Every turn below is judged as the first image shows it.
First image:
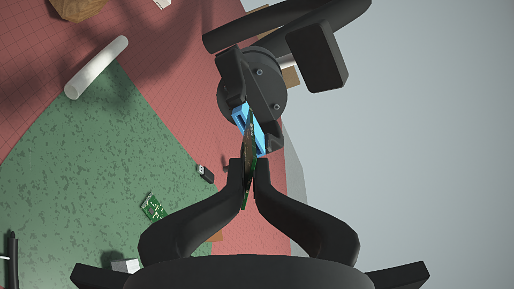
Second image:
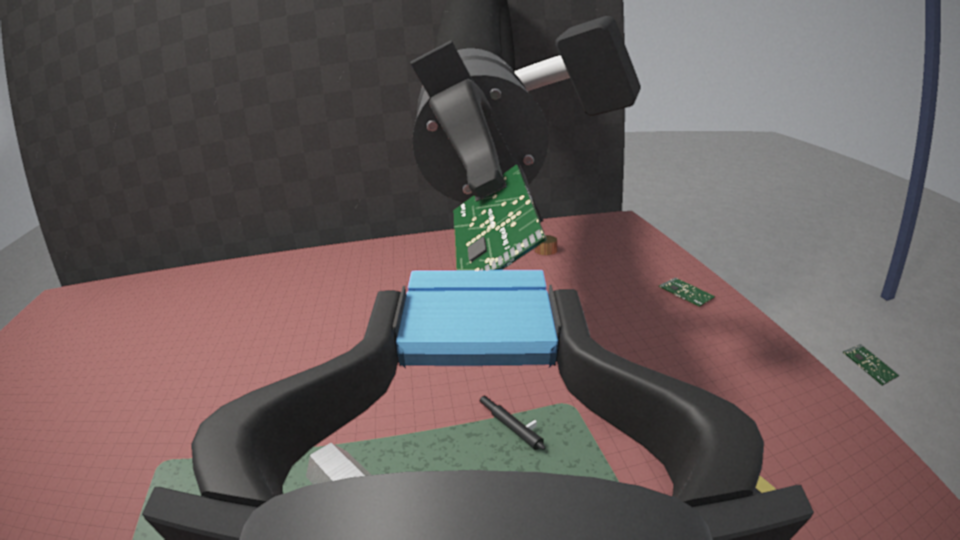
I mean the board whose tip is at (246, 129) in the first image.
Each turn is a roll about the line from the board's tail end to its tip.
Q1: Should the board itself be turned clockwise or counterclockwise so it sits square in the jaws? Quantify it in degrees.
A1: Counterclockwise, 11°

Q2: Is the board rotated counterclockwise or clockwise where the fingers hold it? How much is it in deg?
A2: Clockwise, 11°
